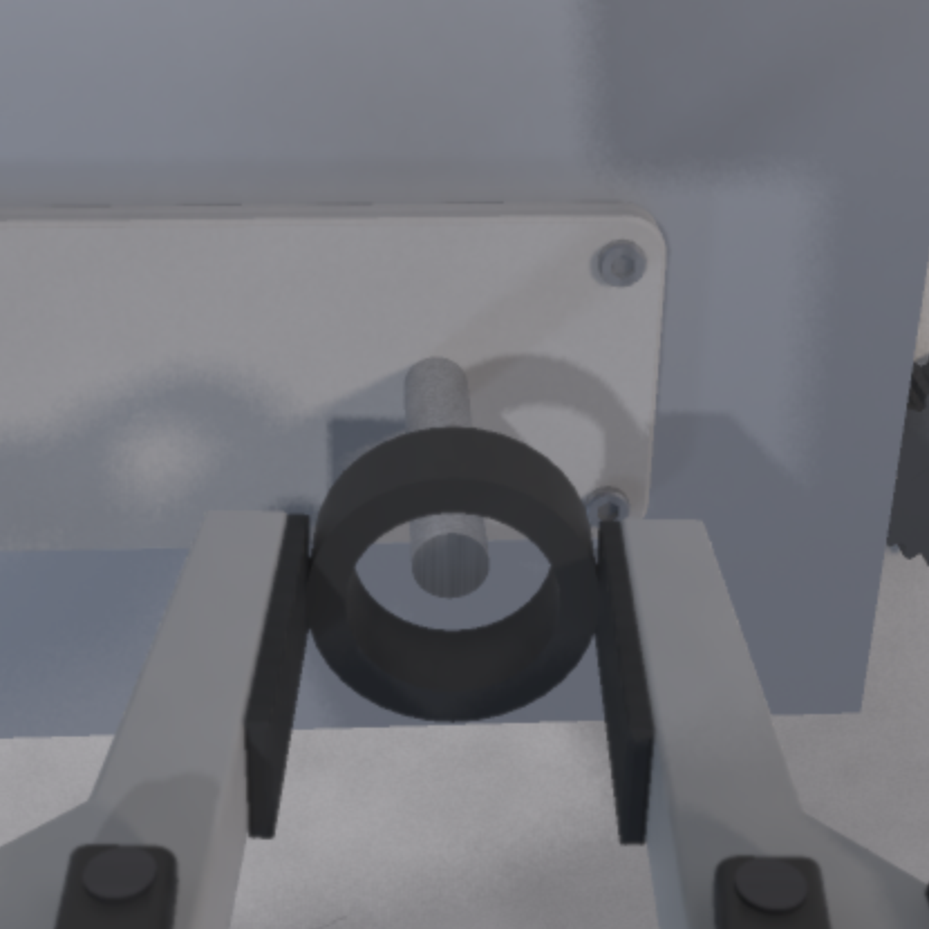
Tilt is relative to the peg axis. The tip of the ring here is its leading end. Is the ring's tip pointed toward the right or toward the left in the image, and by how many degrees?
Toward the right, 3°
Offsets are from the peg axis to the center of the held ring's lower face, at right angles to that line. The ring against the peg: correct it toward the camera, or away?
away
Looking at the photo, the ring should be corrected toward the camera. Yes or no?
No
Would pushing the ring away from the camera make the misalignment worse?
No
